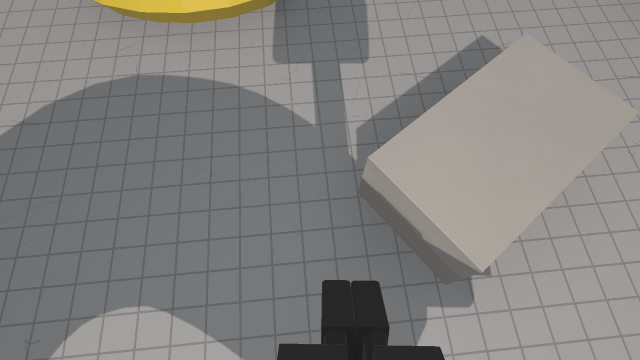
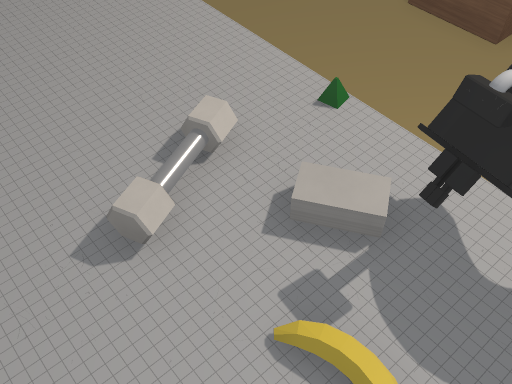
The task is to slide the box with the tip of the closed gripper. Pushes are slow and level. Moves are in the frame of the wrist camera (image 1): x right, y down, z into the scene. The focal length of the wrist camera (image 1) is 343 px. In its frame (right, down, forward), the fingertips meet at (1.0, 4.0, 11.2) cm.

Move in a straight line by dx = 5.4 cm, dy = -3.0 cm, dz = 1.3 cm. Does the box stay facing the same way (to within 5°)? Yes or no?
No
